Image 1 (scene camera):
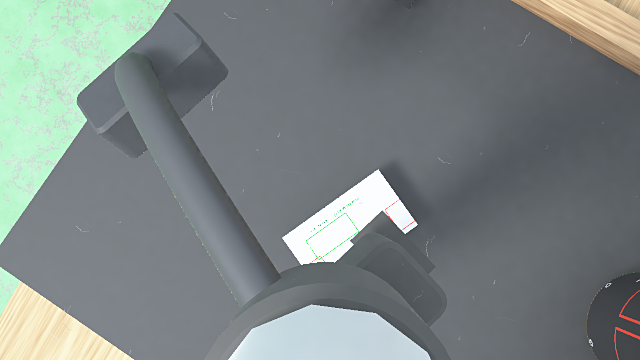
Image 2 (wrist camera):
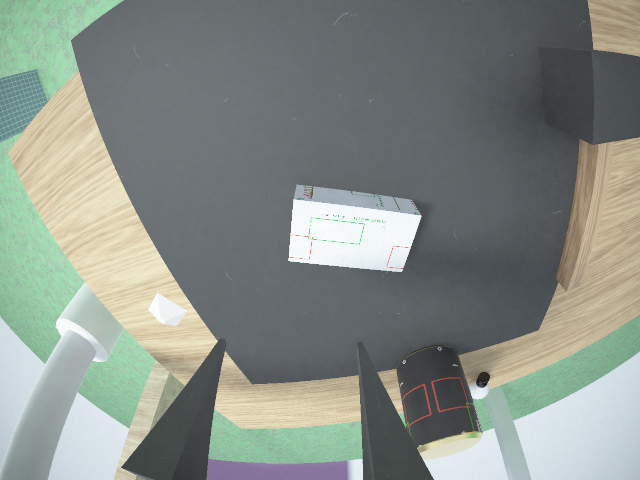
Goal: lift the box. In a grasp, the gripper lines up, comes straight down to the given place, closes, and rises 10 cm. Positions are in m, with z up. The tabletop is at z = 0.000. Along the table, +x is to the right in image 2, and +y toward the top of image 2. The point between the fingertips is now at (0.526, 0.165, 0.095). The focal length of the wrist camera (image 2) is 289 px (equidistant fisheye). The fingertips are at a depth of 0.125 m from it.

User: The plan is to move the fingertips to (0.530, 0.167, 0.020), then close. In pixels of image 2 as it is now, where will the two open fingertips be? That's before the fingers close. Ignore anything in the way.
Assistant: (260, 247) and (353, 247)

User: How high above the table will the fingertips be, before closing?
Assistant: 0.020 m

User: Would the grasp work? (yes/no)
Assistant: no

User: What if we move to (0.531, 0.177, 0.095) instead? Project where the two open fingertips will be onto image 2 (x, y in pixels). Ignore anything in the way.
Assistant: (230, 325) and (371, 327)

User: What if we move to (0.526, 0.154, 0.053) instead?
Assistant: (245, 297) and (349, 298)

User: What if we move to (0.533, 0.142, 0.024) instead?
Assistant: (267, 280) and (355, 280)

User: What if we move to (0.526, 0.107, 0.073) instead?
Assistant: (253, 366) and (345, 368)
